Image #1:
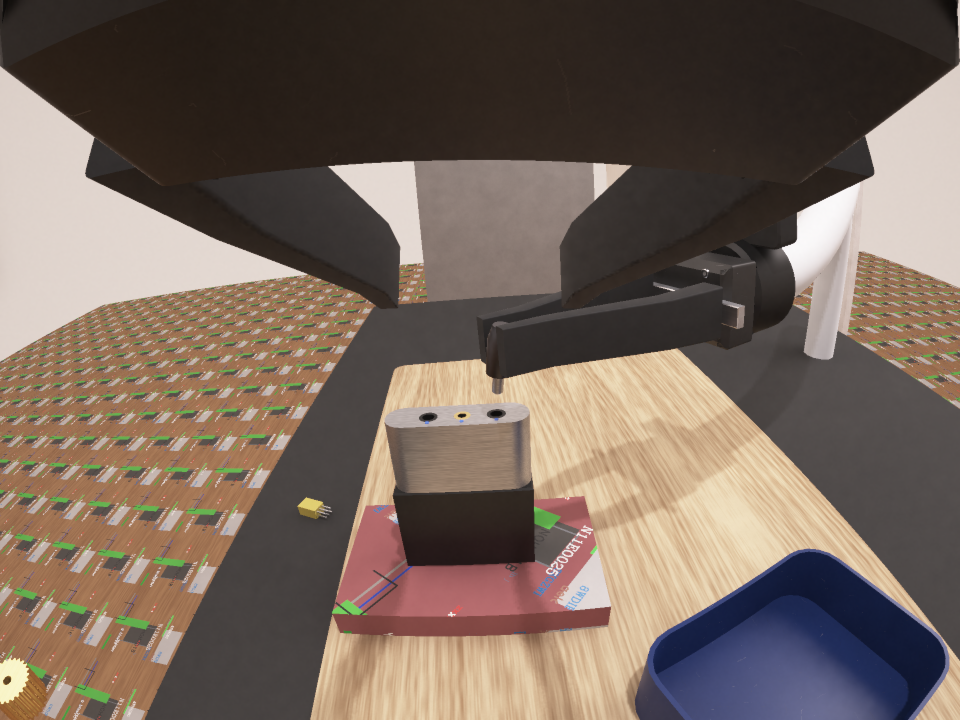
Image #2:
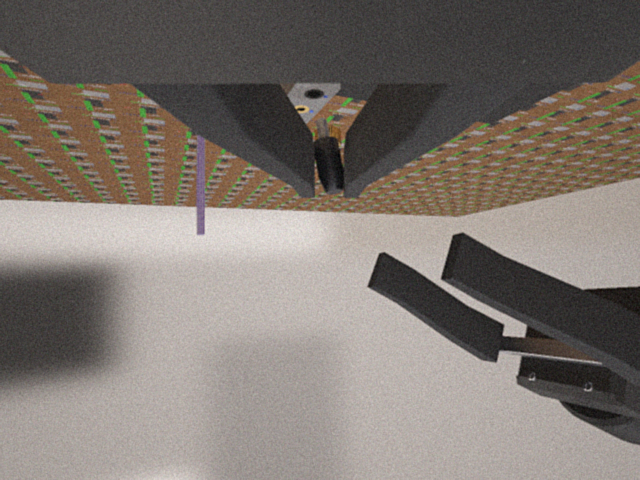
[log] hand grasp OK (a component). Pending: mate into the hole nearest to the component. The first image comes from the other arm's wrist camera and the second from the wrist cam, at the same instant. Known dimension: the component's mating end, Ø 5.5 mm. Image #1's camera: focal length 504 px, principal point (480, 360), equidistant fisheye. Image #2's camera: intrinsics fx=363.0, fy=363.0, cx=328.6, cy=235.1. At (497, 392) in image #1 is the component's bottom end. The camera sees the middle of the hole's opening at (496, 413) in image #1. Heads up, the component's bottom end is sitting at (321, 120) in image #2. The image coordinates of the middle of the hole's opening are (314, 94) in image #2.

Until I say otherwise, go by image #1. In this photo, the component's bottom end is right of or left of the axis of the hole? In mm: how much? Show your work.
Leading end at (497, 392), hole at (496, 413)
Gap along the axis ≈ 12.9 mm
Pushed straight in, it lands at (498, 416)
Its miss has a component of 2.5 px right
Scale that way ≈ 2.04 px/mm
Offset = 2.5 / 2.04 = 1.2 mm
Answer: right, 1.2 mm

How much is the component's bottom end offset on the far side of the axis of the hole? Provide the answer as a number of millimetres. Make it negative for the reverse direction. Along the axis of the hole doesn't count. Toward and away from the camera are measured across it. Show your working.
Image #1: leading end at (497, 392), hole at (496, 413)
Image #2: leading end at (321, 120), hole at (314, 94)
Let g be the gap along the axis, d the offset away from image #1's camera, and s the offset to the right in image #1
s ≈ 1.2 mm
In image #1 it looks 10.1 mm out along the axis: 0.88 g + 0.48 d = 10.1
In image #2 it looks 2.8 mm across the axis (right is positive): -0.92 d + 0.4 s = 2.8
Solving: g = 12.9 mm, d = -2.5 mm
Answer: -2.5
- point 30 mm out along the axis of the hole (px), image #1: (492, 357)
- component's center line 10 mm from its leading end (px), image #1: (498, 374)
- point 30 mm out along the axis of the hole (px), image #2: (316, 156)
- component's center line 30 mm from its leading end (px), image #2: (332, 181)
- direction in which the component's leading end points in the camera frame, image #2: [-0.17, -0.97, 0.15]
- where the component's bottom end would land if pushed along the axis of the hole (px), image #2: (320, 93)
